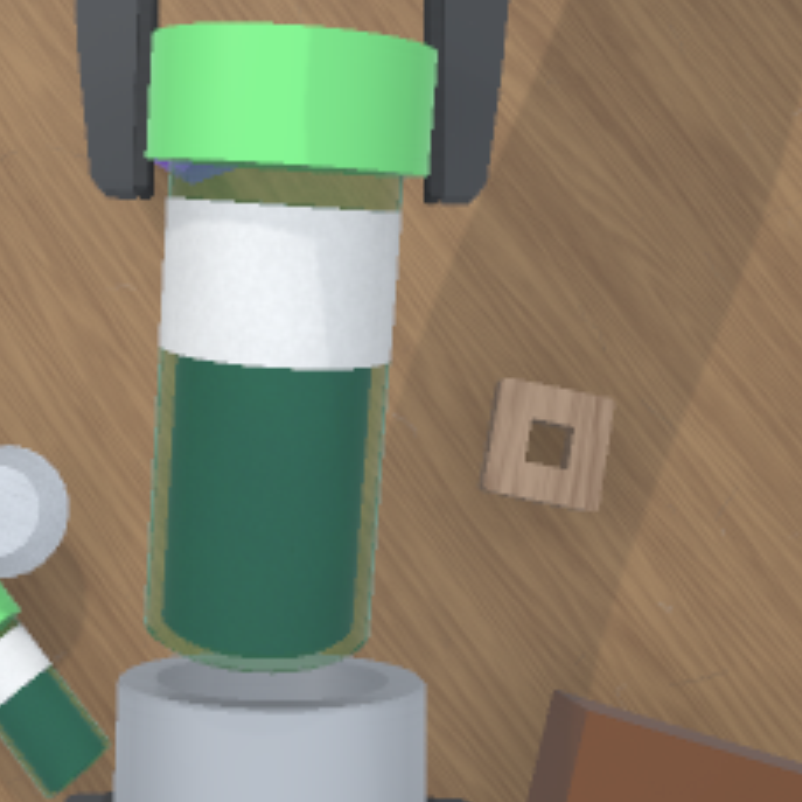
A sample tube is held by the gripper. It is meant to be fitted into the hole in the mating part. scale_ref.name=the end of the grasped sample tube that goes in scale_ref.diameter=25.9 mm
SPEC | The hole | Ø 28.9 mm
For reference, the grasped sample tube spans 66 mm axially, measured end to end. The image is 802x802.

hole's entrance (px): [272, 676]
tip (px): [256, 631]
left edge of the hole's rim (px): [156, 674]
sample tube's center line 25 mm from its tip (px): [270, 417]
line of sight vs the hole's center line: 80 degrees
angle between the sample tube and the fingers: 13 degrees
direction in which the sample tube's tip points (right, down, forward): [-0.07, 0.99, 0.10]
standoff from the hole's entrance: 7 mm
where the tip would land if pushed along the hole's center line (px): [255, 694]
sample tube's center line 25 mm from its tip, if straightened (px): [260, 413]

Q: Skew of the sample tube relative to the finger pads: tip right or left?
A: left

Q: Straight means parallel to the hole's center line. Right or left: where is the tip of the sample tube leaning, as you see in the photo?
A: left

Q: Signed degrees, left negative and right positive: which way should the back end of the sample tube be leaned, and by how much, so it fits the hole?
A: -3°

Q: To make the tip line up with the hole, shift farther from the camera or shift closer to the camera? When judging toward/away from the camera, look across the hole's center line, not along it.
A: farther

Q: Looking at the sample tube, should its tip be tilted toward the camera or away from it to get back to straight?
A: toward

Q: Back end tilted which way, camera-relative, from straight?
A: Toward the camera.

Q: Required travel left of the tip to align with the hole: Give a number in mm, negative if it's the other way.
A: -2

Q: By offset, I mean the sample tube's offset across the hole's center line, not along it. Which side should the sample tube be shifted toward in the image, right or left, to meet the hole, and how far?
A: Right, 2 mm
